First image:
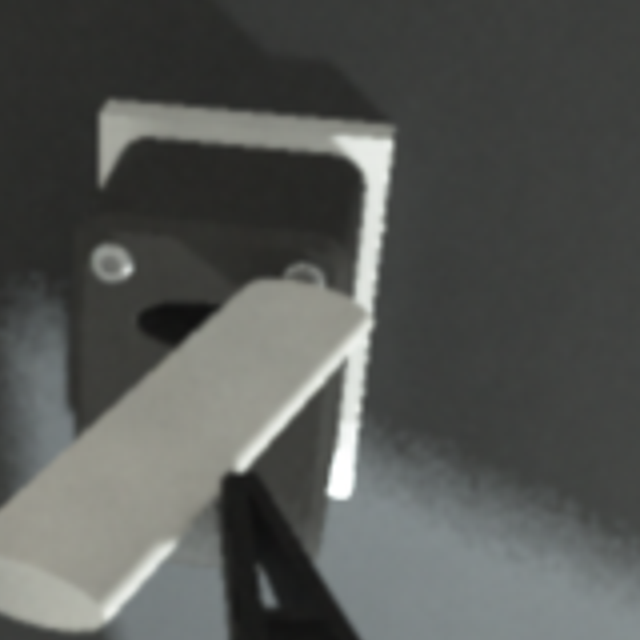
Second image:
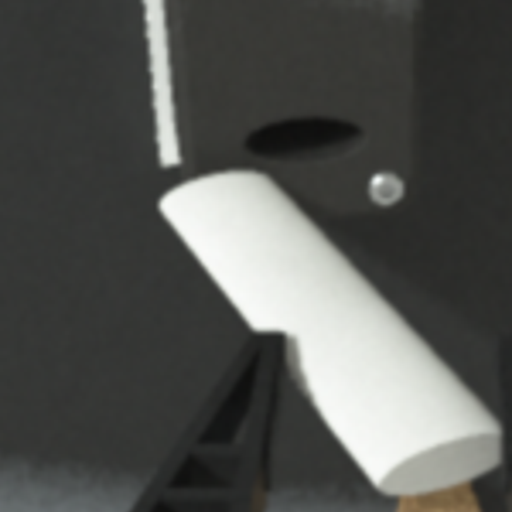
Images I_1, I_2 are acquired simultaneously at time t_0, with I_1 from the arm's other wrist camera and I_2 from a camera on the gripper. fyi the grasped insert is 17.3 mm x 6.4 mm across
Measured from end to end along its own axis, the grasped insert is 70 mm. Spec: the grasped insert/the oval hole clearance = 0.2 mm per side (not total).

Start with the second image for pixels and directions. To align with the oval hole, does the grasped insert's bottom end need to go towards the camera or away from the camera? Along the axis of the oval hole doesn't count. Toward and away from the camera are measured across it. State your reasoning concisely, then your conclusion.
The second image: tip at (218, 195), oval hole at (305, 141)
The first image: tip at (307, 307), oval hole at (201, 327)
Let g be the gap along the axis, d the offset away from the second image's camera, and s the offset to the right in the second image
s ≈ -14.3 mm
In the second image it looks 3.4 mm out along the axis: 0.42 g + 0.9 d + 0.07 s = 3.4
In the first image it looks -6.6 mm out along the axis: 0.45 g - 0.8 d + 0.39 s = -6.6
Solving: g = 3.5 mm, d = 3.3 mm
Final answer: Towards
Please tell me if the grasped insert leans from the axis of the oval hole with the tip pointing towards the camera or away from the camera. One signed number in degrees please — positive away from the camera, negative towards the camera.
-4
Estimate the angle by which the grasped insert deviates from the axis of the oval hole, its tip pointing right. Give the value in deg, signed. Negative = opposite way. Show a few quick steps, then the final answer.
Tip at (218, 195)
50 mm back along its center line: (368, 370)
If it were straight, that would be at (255, 387)
The difference has a component of 114.0 px right
At about 8.48 px/mm, that's 114.0 / 8.48 = 13.4 mm
Its rear end leans asin(13.4 / 50) = 16° that way, so its tip points left
Final answer: -16
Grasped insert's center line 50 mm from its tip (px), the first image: (122, 492)
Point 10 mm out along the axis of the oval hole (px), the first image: (189, 363)
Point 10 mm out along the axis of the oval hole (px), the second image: (315, 171)
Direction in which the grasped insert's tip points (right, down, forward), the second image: [-0.46, -0.56, 0.69]
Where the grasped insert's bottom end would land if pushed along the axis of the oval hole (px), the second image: (216, 184)
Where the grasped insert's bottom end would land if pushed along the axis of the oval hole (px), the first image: (309, 296)
